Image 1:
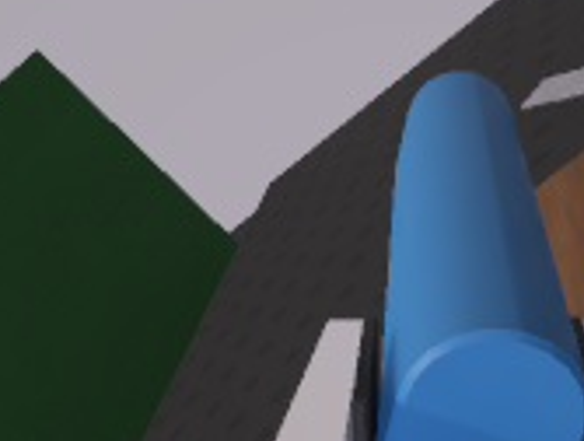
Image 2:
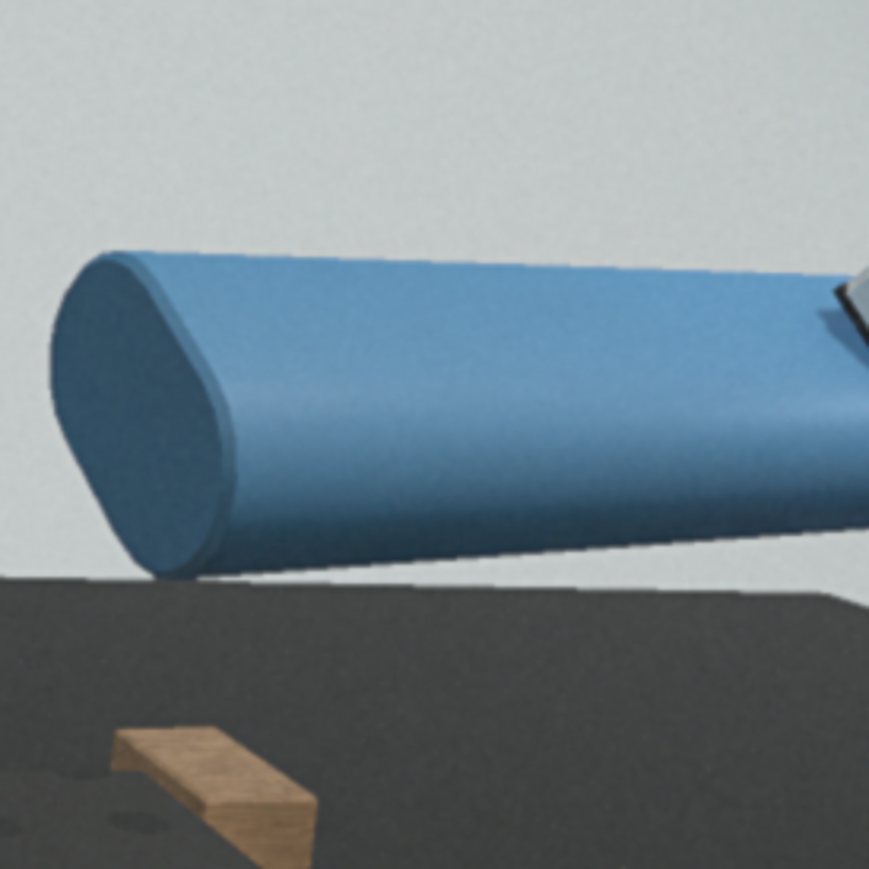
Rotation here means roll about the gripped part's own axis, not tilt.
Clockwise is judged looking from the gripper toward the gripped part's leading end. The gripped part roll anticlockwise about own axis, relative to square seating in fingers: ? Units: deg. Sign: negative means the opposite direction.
-13.1
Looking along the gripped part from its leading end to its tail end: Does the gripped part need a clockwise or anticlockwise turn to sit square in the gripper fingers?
clockwise
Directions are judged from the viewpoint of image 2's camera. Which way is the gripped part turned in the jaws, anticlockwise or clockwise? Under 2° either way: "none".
anticlockwise
